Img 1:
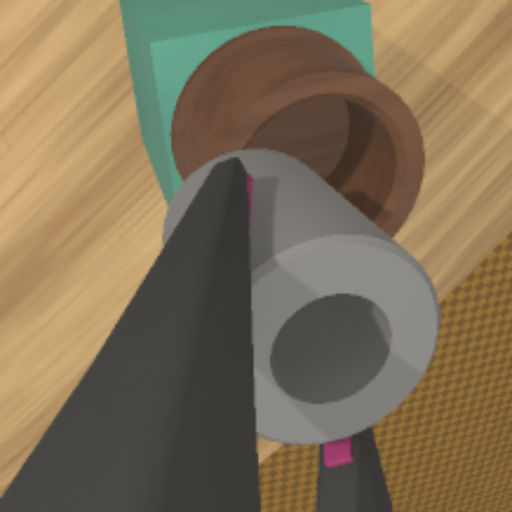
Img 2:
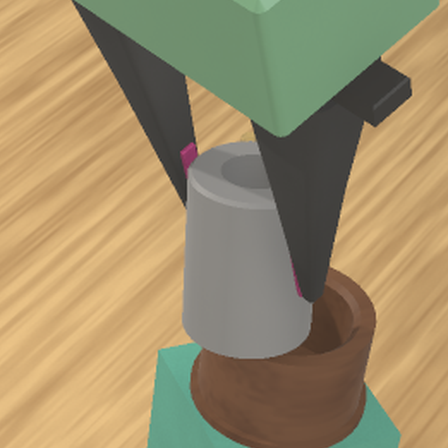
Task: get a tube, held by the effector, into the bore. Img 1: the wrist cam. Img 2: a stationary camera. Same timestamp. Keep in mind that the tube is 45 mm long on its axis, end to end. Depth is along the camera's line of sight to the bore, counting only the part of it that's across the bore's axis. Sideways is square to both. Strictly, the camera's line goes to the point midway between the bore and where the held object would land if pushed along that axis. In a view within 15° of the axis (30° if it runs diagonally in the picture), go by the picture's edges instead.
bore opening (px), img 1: (322, 182)
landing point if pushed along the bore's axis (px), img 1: (245, 224)
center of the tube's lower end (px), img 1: (250, 234)

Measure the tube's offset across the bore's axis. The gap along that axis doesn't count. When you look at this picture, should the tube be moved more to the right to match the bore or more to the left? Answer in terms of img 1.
right
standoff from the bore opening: 3.9 mm
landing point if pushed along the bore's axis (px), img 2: (244, 332)
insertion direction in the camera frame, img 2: [-0.07, 0.76, 0.65]
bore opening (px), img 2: (292, 309)
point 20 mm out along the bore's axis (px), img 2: (302, 251)
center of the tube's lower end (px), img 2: (246, 321)

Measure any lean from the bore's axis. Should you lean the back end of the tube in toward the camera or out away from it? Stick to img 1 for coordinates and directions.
away

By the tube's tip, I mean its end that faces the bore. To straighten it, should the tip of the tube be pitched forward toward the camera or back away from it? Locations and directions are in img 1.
The tip should be pitched forward toward the camera.
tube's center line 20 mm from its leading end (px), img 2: (250, 257)
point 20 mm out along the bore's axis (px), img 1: (363, 229)
